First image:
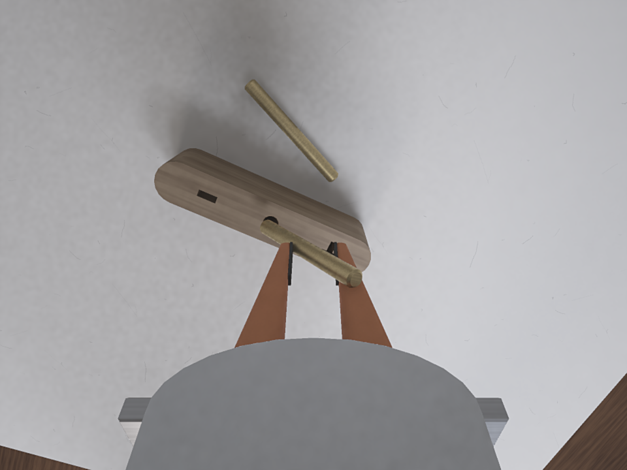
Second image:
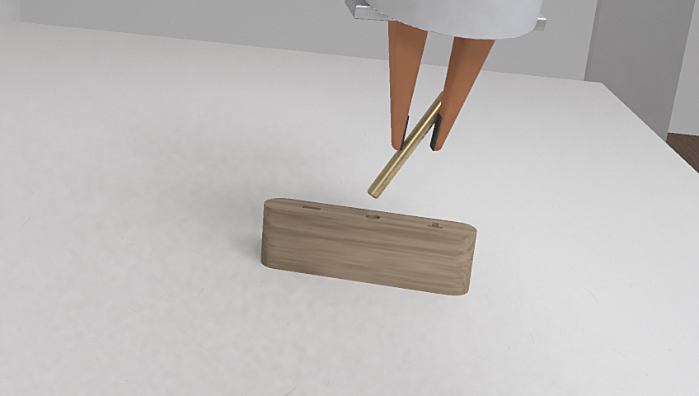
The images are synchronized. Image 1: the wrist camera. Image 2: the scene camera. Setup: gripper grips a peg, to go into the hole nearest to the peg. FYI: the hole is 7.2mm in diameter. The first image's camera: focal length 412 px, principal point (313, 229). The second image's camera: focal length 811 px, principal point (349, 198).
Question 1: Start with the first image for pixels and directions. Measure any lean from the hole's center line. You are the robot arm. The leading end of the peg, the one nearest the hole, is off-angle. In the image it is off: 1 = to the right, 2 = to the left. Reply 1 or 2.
2
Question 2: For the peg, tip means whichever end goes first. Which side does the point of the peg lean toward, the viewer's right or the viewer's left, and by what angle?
The viewer's left, 32°
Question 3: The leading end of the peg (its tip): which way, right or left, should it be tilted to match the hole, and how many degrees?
Right, 32°
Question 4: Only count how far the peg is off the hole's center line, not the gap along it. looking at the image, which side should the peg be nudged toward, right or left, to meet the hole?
right
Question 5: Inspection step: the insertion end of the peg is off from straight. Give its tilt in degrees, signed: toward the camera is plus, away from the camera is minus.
-13°
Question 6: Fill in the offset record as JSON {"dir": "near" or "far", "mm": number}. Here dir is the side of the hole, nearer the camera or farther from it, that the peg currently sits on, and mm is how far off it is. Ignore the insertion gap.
{"dir": "near", "mm": 2.0}
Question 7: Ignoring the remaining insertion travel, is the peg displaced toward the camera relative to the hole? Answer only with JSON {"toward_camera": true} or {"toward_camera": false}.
{"toward_camera": true}
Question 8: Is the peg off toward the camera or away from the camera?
toward the camera
